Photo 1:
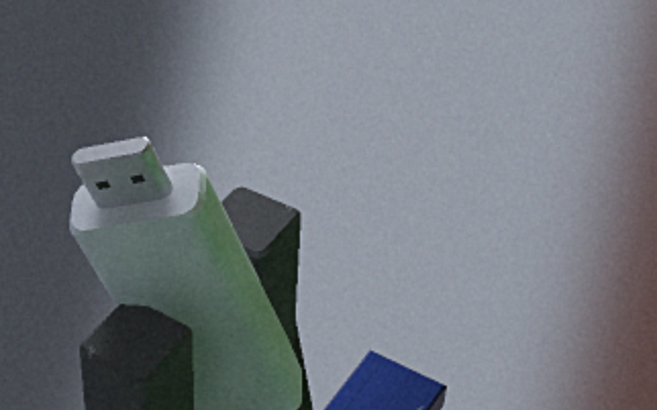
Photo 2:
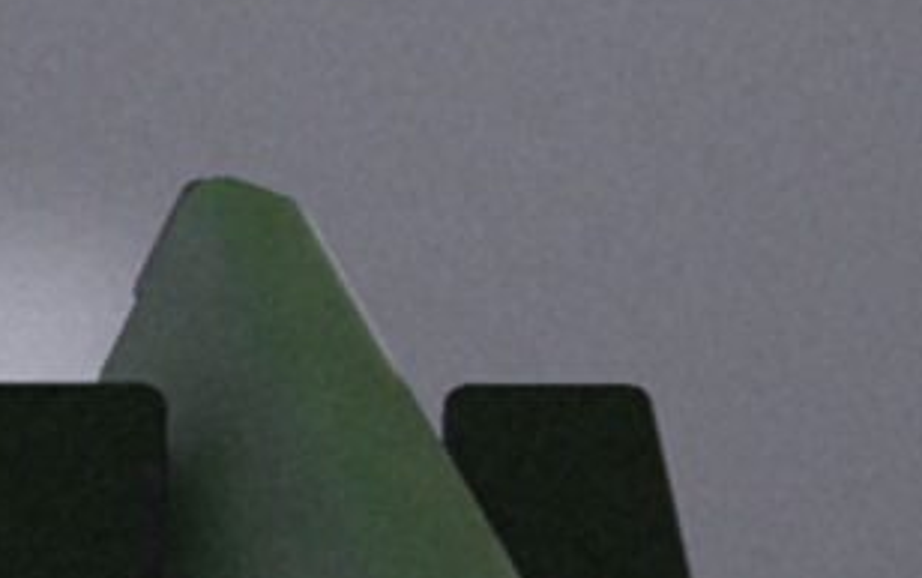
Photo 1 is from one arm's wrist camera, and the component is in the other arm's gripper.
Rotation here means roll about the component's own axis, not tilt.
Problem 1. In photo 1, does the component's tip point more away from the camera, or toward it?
Toward
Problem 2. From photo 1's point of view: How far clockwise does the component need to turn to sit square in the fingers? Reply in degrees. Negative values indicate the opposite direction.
+27
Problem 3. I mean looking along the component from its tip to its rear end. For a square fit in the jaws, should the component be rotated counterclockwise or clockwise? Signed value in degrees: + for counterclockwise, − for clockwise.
-27
